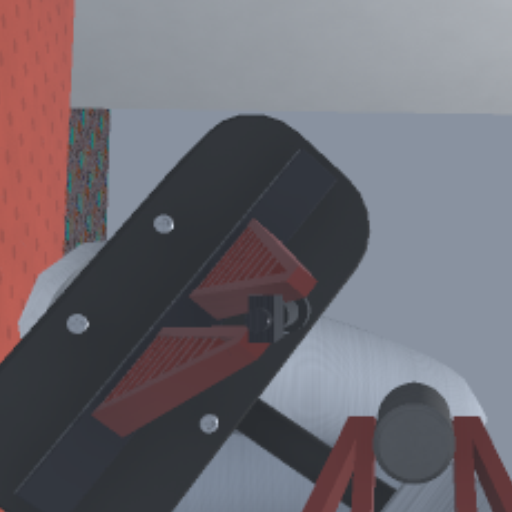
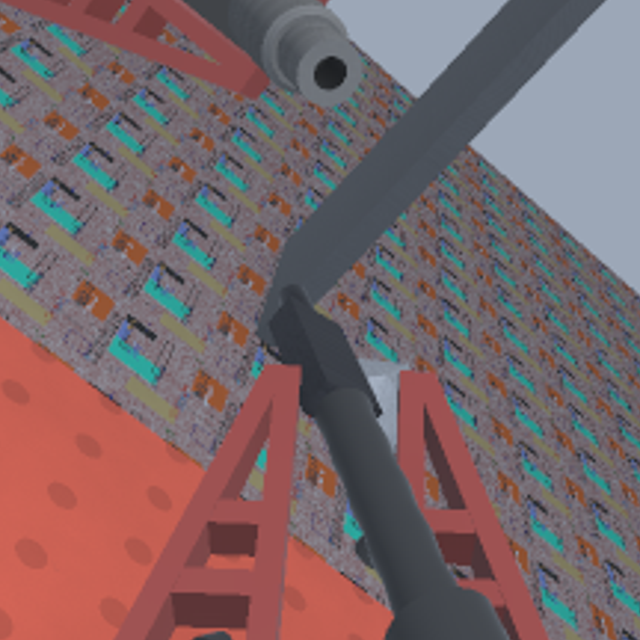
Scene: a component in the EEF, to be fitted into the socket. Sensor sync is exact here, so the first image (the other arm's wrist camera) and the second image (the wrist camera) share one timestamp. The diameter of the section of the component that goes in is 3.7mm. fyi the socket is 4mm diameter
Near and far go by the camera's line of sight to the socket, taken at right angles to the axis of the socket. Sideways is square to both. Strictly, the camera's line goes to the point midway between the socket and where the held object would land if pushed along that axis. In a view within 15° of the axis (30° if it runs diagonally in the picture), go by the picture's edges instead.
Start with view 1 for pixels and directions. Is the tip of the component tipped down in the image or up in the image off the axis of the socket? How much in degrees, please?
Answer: up, 4 degrees
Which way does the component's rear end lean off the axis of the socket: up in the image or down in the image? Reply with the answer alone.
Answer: down
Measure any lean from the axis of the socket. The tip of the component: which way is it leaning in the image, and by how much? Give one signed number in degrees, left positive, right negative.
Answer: -4°
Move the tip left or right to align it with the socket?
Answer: right
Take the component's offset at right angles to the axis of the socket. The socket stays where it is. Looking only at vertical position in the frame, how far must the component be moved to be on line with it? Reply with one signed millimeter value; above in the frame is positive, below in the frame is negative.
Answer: -13.6 mm
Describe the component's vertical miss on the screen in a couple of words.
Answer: Too far up
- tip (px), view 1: (256,320)
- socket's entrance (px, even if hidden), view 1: (414,406)
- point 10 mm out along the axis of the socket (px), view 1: (414,394)
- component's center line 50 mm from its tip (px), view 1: (283,311)
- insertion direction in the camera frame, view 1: [0.00, 0.10, -0.99]
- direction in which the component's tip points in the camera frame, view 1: [0.06, 0.02, -1.00]
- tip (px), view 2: (292,296)
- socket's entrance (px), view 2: (330,73)
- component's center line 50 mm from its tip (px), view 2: (420,587)
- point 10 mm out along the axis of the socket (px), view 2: (362,104)
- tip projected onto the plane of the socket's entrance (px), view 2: (291,295)
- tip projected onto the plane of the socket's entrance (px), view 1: (255,320)
